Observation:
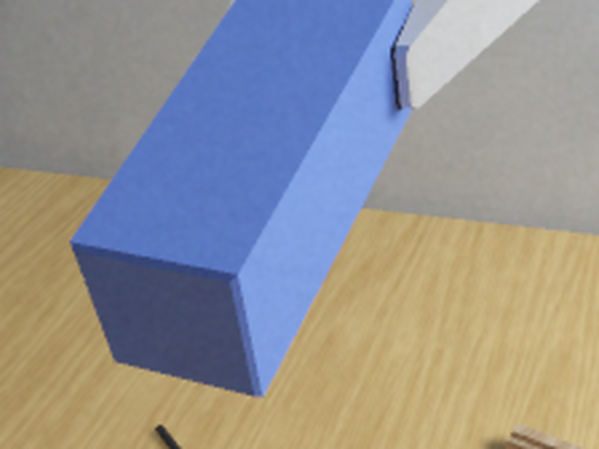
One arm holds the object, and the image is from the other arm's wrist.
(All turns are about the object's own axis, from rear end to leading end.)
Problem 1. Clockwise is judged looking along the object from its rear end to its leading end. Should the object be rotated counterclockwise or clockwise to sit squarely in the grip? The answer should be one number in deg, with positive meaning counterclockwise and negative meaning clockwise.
-4
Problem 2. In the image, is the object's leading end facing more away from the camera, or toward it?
toward
